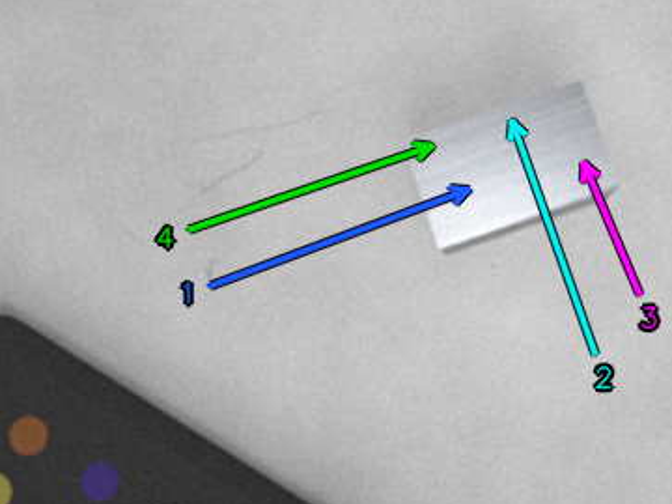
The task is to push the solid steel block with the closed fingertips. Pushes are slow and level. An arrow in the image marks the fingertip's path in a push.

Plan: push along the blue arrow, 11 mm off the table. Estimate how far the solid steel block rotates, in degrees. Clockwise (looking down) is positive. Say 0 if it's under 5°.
0

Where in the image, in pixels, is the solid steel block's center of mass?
(510, 172)

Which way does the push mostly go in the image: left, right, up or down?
right
